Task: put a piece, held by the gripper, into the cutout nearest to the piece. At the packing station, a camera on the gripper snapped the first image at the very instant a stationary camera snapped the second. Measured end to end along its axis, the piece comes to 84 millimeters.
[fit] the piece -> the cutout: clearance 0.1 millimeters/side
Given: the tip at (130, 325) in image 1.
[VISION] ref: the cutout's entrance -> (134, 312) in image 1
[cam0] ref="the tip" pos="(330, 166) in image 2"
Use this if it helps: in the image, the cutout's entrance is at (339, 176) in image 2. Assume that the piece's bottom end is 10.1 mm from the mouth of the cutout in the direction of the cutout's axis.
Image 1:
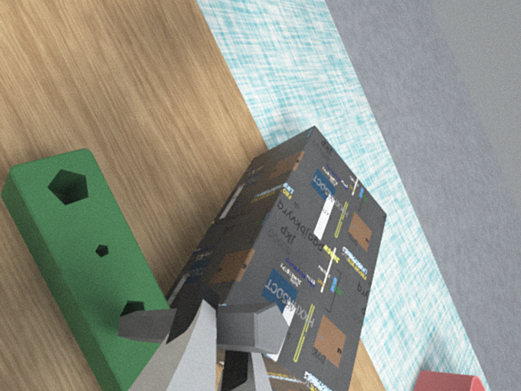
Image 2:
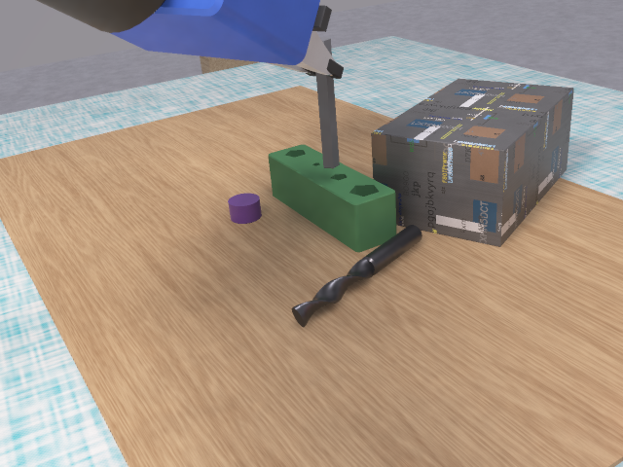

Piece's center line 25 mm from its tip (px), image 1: (157, 326)
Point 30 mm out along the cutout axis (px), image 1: (165, 311)
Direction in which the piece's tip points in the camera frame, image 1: [-0.65, 0.27, 0.71]
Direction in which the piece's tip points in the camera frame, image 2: [0.08, 0.89, 0.45]
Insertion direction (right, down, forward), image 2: [0.08, 0.89, 0.45]
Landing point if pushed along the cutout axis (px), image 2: (331, 179)
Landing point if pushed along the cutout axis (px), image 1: (121, 325)

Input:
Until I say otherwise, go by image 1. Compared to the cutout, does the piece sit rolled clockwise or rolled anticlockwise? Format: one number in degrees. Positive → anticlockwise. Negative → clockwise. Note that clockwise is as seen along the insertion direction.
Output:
22

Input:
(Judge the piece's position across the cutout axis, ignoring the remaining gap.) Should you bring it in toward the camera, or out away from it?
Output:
Out away from it

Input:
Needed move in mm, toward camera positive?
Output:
-4.9 mm

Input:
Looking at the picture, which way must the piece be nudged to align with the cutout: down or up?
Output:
Up

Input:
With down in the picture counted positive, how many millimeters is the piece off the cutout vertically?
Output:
5.1 mm

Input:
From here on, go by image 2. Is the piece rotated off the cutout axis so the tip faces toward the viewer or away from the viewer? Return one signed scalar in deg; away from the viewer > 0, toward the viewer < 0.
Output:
0

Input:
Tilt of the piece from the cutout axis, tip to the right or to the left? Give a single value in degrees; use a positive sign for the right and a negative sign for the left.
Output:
0
